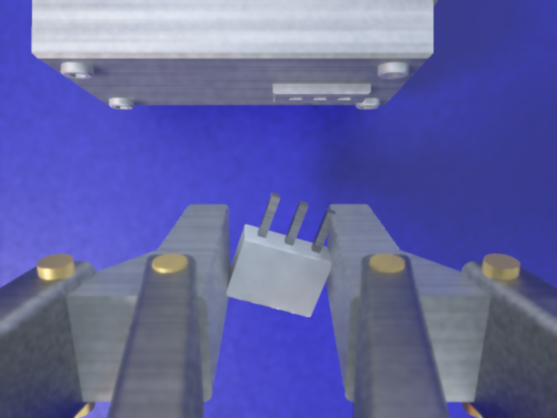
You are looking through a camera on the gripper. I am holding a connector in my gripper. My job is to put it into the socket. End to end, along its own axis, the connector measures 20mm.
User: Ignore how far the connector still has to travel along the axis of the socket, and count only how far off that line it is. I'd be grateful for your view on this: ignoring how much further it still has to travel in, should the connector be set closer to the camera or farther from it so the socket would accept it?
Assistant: farther

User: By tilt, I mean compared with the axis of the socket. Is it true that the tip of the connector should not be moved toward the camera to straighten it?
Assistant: Yes

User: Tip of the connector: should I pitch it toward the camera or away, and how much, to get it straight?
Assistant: Away, 23°

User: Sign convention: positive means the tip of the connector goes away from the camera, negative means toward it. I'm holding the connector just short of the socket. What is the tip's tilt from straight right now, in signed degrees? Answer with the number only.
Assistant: -23

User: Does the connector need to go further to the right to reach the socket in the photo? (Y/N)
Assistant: Y

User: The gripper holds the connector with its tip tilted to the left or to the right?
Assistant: The tip is tilted to the right.
